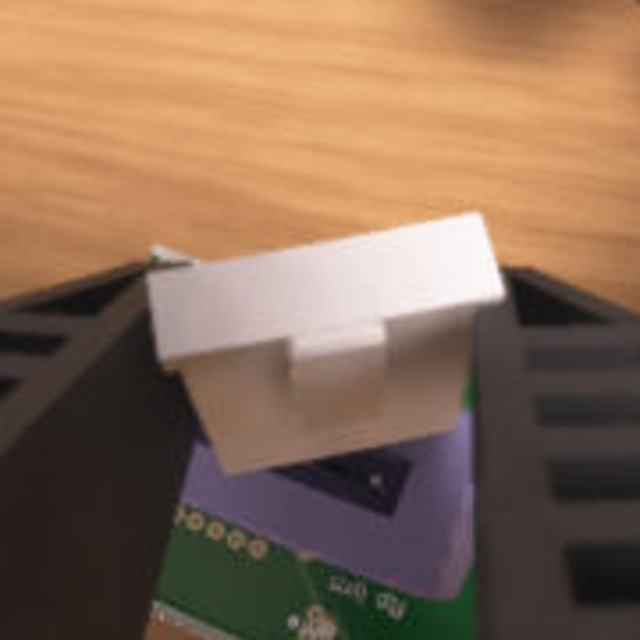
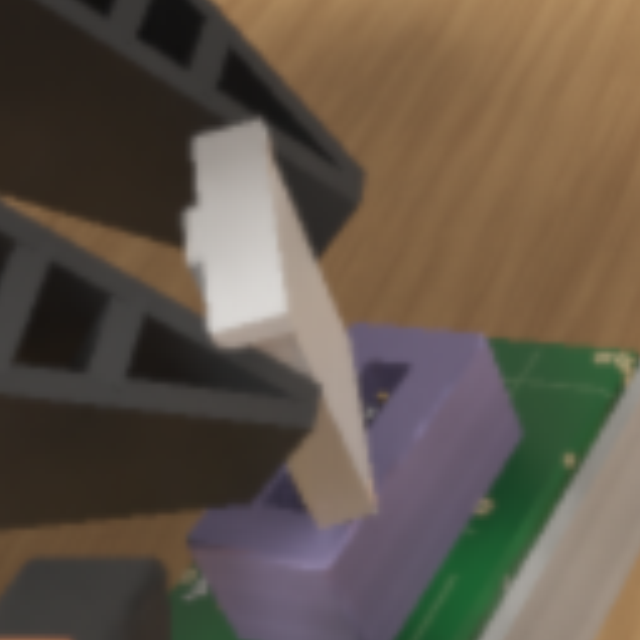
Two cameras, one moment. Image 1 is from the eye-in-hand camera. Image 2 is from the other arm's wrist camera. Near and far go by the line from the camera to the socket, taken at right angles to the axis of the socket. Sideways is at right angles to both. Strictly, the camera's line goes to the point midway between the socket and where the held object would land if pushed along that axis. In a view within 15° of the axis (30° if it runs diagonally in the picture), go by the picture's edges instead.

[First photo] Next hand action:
Tilt the grasped connector's back end 13 degrees left and 7 degrees toward the bottom of the picture, pivoting on its leading end. Twist it 35 degrees clockwise, as seen from its back end. Shift the grasped connector 3 mm left and 1 mm toward the bottom of the picture. Then slide it straight in.

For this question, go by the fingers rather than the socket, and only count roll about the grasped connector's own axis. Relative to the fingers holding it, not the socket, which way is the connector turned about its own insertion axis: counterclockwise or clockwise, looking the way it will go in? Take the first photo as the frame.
Counterclockwise
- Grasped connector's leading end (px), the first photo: (334, 426)
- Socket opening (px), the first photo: (299, 451)
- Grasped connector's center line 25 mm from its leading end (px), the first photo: (324, 289)
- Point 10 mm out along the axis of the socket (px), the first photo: (258, 428)
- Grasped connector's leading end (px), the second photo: (336, 433)
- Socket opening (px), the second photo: (339, 432)
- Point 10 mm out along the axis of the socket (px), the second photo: (295, 339)
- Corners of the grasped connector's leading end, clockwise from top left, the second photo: (297, 358), (350, 344), (378, 515), (320, 531)
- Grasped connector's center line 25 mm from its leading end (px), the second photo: (239, 225)
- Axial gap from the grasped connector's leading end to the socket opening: 3 mm
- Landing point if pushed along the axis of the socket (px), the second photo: (348, 459)
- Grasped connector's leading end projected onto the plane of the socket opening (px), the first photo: (343, 432)
